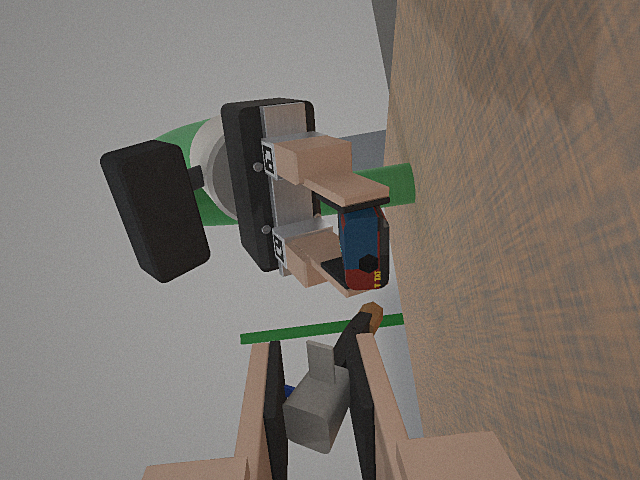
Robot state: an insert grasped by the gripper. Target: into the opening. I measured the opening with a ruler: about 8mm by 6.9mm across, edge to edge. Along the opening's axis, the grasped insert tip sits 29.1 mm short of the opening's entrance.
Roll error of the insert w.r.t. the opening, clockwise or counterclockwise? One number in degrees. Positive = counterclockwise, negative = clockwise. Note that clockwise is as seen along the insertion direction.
0
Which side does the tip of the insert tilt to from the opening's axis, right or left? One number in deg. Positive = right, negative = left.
26
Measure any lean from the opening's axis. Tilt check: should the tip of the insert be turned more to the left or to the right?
left
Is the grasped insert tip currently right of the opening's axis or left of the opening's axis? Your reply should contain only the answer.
left
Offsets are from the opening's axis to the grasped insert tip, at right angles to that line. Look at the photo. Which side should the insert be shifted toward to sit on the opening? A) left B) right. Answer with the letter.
B
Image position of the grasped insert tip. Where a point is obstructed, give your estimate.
(373, 310)
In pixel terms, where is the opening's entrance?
(368, 263)
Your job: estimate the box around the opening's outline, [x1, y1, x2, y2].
[359, 254, 378, 273]
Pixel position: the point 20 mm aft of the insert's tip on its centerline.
(347, 355)
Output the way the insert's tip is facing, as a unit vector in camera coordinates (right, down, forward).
[0.43, -0.41, 0.80]
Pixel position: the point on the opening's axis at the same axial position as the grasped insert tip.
(382, 310)
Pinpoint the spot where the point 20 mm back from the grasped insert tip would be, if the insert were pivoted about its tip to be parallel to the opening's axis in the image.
(385, 358)
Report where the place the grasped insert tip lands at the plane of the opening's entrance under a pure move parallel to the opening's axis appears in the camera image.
(361, 263)
